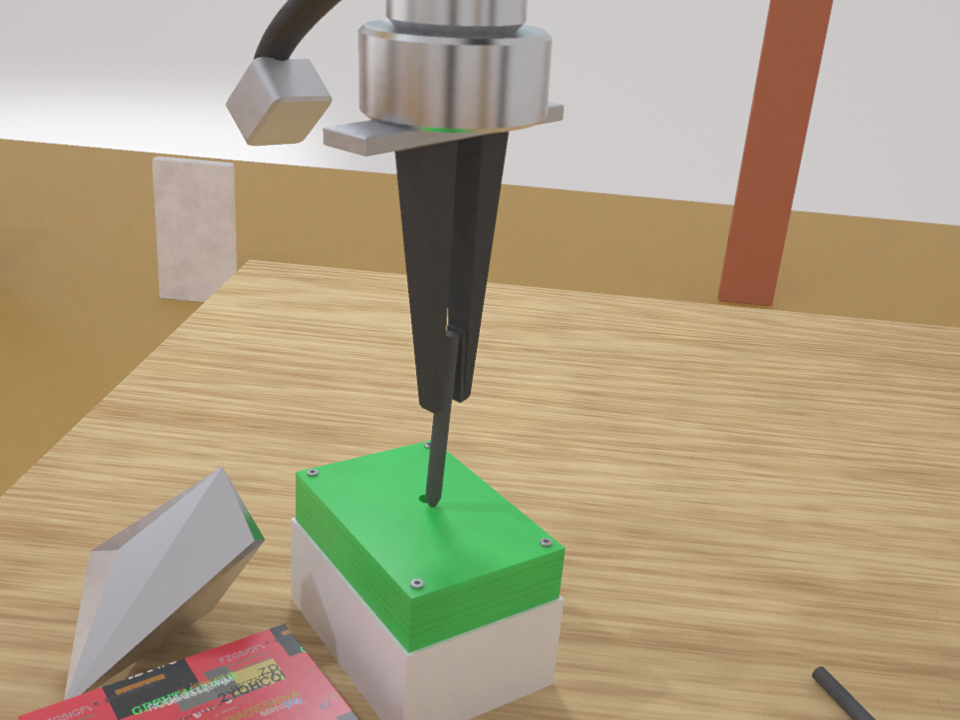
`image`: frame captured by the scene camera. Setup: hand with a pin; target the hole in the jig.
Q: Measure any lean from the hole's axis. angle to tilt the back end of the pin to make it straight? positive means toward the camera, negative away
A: +2°

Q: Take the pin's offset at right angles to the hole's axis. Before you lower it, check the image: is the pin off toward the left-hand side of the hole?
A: No

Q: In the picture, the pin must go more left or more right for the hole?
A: More left

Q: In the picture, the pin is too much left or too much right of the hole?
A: Too much right

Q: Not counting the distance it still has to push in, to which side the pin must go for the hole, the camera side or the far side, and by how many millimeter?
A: To the far side, 5.4 mm.

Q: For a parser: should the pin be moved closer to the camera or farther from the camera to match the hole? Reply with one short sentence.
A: It should be moved farther from the camera.

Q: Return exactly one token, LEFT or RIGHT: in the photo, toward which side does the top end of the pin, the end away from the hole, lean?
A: RIGHT

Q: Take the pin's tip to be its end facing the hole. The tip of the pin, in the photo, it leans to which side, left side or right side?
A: left

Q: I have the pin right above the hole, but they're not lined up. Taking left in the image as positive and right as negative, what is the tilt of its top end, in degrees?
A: -2°
